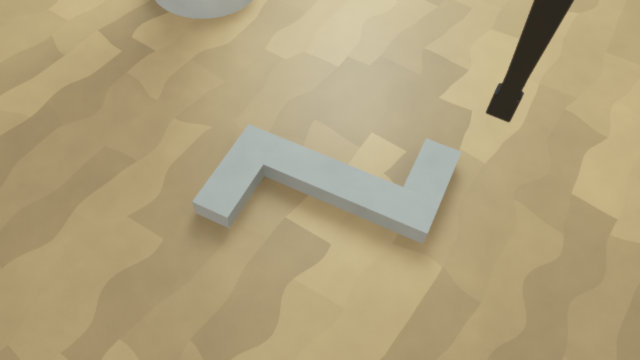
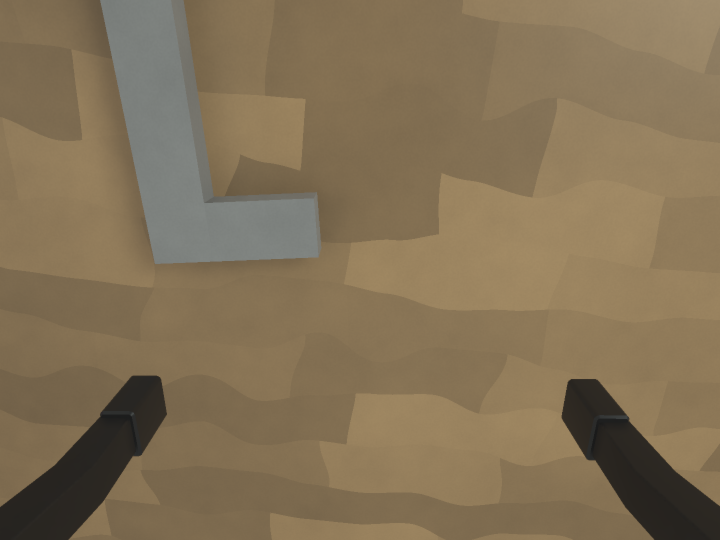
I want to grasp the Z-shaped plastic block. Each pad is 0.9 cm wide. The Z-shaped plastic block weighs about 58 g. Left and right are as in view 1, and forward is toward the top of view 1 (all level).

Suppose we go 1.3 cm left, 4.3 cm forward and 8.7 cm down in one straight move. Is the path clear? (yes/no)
no
